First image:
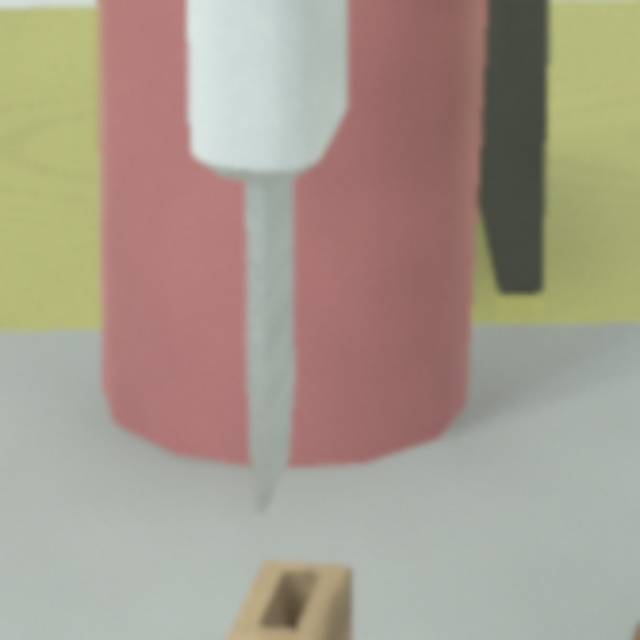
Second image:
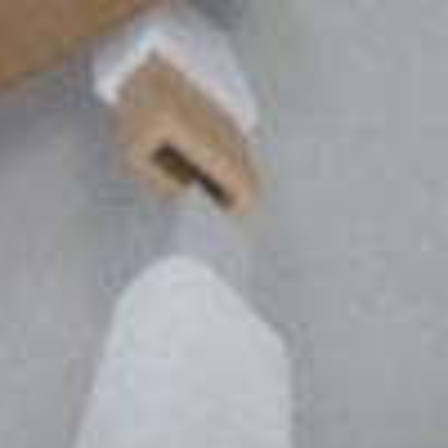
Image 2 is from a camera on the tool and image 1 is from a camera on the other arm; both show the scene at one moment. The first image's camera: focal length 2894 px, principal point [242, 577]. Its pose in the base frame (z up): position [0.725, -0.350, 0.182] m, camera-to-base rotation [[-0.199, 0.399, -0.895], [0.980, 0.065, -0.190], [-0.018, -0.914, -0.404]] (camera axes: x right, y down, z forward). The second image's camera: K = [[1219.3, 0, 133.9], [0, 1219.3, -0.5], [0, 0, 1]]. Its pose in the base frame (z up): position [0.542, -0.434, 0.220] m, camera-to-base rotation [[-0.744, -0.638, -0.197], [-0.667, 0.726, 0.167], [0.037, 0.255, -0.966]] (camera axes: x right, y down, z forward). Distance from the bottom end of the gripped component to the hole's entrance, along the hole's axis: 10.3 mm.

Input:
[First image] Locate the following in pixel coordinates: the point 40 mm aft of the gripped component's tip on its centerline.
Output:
[269, 74]
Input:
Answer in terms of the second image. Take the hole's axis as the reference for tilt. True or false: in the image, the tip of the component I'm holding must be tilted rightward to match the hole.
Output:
False
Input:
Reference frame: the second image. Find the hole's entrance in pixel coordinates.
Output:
[193, 179]
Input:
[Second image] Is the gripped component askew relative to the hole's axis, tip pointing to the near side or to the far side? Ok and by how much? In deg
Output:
far side, 6°
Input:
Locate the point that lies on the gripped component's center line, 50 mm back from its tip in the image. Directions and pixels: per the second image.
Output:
[192, 420]
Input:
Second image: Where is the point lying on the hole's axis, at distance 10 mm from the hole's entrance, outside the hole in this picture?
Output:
[200, 211]
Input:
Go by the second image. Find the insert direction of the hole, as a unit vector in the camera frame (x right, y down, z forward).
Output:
[-0.04, -0.26, 0.97]
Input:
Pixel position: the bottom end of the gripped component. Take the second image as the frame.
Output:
[217, 209]
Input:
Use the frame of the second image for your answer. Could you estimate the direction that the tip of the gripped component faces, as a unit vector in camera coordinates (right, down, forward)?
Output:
[0.11, -0.18, 0.98]
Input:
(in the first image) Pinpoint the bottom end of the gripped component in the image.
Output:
[272, 487]
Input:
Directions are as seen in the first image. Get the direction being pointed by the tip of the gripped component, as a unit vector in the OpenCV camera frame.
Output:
[0.01, 0.84, 0.55]
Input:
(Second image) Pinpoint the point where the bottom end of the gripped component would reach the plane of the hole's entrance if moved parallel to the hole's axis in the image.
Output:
[209, 175]
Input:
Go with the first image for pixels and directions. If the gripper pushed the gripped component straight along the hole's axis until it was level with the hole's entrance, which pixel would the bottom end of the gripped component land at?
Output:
[273, 592]
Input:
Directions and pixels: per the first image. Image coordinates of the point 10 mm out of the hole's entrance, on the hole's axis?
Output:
[288, 497]
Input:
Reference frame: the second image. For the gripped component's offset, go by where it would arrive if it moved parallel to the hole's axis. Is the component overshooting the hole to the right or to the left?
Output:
right
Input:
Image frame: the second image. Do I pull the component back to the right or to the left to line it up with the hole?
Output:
left
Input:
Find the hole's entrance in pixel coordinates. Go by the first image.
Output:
[289, 599]
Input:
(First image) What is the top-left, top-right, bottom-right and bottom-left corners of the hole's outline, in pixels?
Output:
[283, 570], [321, 572], [296, 629], [257, 627]
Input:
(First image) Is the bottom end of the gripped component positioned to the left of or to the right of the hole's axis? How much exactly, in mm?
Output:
left, 1.5 mm
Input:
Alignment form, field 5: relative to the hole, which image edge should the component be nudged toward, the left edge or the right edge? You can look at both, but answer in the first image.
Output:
Right edge
